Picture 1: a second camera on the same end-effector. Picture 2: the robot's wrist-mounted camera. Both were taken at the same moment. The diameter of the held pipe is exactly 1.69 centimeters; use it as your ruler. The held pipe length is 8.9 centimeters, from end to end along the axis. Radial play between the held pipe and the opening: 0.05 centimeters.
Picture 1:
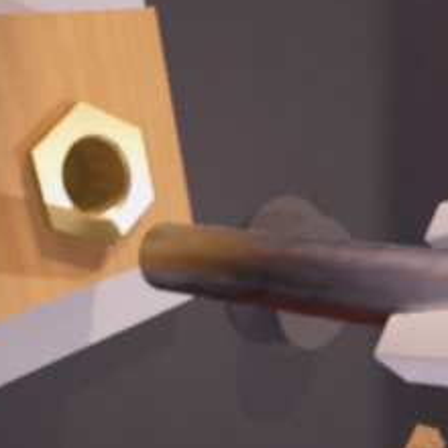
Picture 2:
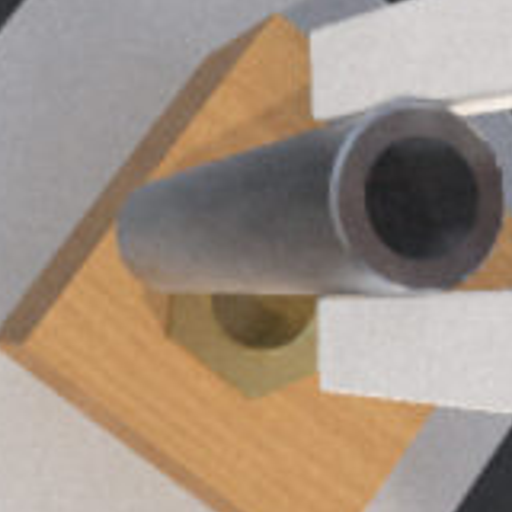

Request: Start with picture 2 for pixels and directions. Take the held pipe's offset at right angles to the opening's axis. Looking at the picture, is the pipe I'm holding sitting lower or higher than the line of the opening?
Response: higher
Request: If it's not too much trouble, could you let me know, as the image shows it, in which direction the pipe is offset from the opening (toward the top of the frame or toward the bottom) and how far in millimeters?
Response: Toward the top of the frame, 11 mm
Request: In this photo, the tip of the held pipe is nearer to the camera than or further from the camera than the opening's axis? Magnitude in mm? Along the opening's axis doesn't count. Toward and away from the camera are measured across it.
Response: nearer, 17 mm
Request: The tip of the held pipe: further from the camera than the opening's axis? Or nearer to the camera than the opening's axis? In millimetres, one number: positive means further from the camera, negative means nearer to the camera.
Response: -17
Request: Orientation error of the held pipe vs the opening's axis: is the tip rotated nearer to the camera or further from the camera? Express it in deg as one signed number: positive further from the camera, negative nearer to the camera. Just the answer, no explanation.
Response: +1
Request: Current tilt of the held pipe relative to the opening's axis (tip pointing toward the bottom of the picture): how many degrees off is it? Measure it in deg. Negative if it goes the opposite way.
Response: -1
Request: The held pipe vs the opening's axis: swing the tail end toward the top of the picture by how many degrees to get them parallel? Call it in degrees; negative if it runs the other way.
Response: +1
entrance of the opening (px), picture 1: (98, 176)
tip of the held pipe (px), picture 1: (165, 256)
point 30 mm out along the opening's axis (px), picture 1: (186, 184)
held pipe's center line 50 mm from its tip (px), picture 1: (333, 279)
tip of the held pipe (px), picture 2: (172, 234)
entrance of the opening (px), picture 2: (266, 293)
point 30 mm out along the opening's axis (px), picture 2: (335, 288)
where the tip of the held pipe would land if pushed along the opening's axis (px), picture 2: (151, 239)
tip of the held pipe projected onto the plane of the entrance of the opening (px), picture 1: (131, 251)
